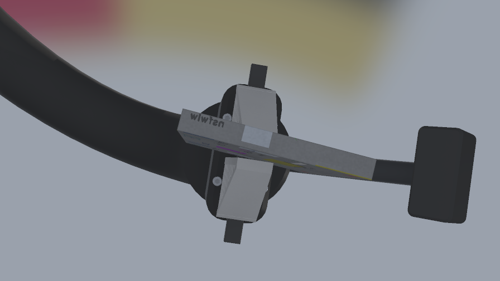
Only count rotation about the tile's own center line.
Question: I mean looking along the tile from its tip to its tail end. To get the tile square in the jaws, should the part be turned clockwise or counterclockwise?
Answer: Counterclockwise

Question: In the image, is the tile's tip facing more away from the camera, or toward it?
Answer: Toward

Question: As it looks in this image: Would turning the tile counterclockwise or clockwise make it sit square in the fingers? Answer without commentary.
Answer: Counterclockwise

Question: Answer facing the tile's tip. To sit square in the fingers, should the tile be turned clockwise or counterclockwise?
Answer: Counterclockwise

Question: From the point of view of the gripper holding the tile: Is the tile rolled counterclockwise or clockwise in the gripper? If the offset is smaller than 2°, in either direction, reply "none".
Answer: Counterclockwise
